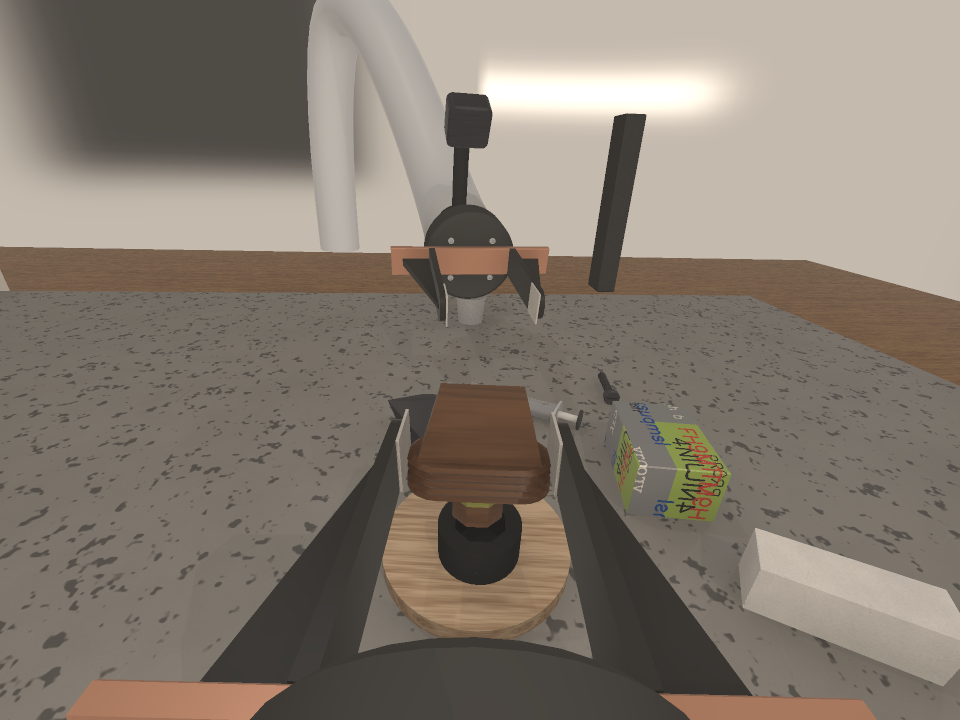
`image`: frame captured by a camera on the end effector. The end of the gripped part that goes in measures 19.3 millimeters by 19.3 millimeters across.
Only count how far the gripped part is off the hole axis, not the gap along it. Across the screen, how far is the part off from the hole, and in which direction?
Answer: 1.5 mm to the left
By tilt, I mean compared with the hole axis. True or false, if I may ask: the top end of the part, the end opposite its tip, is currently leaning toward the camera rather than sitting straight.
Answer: False
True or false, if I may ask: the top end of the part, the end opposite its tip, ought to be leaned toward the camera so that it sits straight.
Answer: True
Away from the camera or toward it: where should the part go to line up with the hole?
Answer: Away from it
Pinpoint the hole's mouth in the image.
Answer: (480, 521)
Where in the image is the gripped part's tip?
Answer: (477, 510)
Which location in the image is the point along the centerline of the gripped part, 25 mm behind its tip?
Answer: (479, 456)
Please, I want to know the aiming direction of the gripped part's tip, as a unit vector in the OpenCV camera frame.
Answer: [-0.04, 0.94, 0.33]
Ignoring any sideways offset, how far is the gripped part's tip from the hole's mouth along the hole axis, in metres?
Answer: 0.0081 m
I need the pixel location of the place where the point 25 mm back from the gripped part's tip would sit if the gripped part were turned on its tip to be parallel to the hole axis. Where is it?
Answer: (479, 460)
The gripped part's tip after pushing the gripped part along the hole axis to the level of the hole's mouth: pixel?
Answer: (476, 525)
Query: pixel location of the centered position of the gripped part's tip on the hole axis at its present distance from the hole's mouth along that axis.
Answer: (481, 506)
